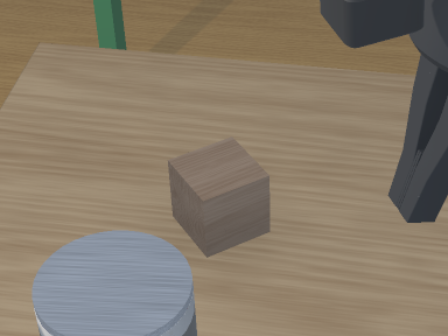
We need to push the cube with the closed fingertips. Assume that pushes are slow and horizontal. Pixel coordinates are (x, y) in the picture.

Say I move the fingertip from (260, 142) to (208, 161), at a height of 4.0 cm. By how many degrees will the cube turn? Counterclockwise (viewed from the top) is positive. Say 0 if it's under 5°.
24
